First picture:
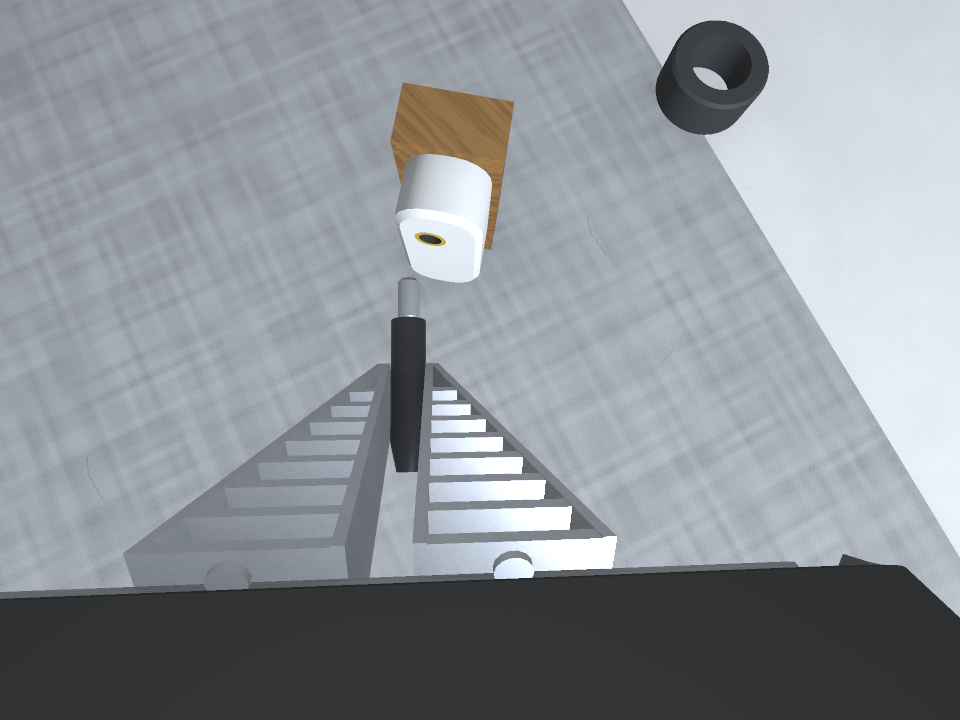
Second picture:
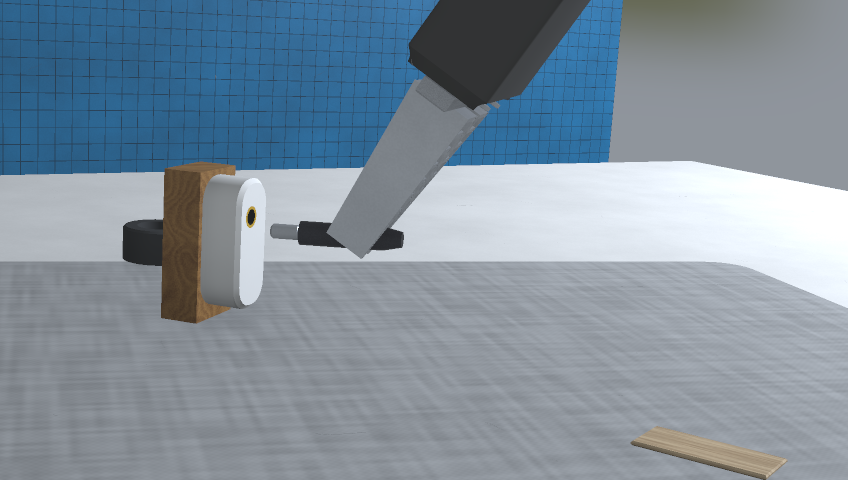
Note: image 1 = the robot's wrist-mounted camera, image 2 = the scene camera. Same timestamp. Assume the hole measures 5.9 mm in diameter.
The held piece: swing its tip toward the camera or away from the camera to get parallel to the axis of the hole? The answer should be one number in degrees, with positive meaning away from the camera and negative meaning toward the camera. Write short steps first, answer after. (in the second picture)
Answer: If it were straight, the held piece would be seen about 64° from end-on
It's seen about 75° from end-on
Its rear end leans 75 - 64 = 11° away from the camera, so its tip points toward the camera
Final answer: 11
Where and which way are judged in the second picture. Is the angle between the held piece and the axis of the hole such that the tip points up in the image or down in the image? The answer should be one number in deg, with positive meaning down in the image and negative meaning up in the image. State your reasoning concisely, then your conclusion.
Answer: Tip at (271, 230)
30 mm back along its center line: (351, 236)
If it were straight, that would be at (346, 240)
The difference has a component of 4.9 px up in the image
At about 2.77 px/mm, that's 4.9 / 2.77 = 1.8 mm
Its rear end leans asin(1.8 / 30) = 3° that way, so its tip points down in the image
Final answer: 3
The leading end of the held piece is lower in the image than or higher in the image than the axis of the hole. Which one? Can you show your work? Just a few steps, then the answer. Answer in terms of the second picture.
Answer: Tip at (271, 230), hole at (251, 217)
Gap along the axis ≈ 10.5 mm
Pushed straight in, it lands at (245, 227)
Its miss has a component of 10.9 px down in the image
Scale that way ≈ 2.7 px/mm
Offset = 10.9 / 2.7 = 4.0 mm
Final answer: lower
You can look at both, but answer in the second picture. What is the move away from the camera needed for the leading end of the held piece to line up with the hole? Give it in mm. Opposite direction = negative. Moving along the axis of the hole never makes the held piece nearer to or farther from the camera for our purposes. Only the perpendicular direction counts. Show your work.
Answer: The second picture: tip at (271, 230), hole at (251, 217)
The first picture: tip at (408, 279), hole at (430, 239)
Let g be the gap along the axis, d the offset away from the second picture's camera, and s the offset downward in the second picture
s ≈ 4.0 mm
In the second picture it looks 7.9 mm out along the axis: 0.89 g + 0.45 d = 7.9
In the first picture it looks -3.5 mm across the axis (right is positive): 1.0 d - 0.07 s = -3.5
Solving: g = 10.5 mm, d = -3.2 mm
Final answer: 3.2
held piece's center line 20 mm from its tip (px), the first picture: (408, 355)
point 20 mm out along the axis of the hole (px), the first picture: (415, 314)
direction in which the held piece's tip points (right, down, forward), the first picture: [-0.02, -0.99, 0.17]
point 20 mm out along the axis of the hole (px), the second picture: (299, 223)
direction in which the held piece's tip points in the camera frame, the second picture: [-0.99, -0.07, 0.15]
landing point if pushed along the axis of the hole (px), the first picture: (416, 241)
